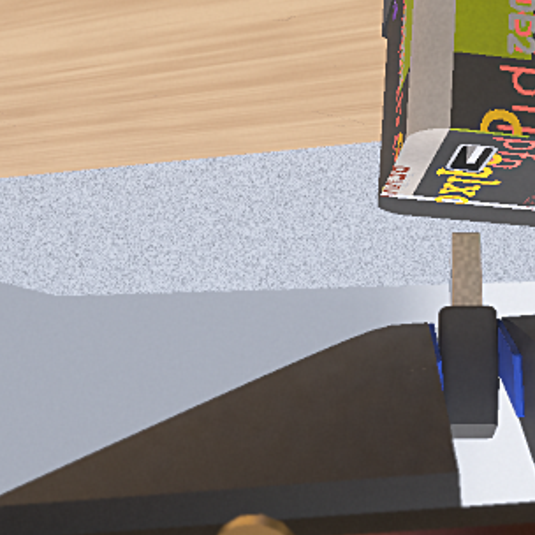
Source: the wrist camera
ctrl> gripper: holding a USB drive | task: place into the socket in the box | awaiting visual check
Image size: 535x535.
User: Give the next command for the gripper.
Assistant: Swing the USB drive's tail end 4° to the left and 8° away from the viewer, pivoting on its leading end. Roll it 9° clockwise, as seen from its tail end. Move the USB drive 7.9 mm away from the viewer. Then guide it straight in.
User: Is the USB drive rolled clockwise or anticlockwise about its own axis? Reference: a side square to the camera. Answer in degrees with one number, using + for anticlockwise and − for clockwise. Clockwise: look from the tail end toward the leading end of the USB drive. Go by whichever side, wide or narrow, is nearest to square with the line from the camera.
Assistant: -3
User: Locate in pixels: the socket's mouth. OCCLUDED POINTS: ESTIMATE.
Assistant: (470, 158)
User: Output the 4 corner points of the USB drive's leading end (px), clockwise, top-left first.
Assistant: (451, 231), (480, 231), (476, 258), (449, 258)
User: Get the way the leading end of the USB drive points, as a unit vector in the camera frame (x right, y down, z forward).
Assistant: [-0.01, -0.94, 0.33]
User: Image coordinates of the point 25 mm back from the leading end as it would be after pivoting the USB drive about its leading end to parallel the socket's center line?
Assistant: (457, 404)
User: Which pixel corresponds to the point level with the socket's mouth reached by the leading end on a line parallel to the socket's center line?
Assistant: (468, 142)
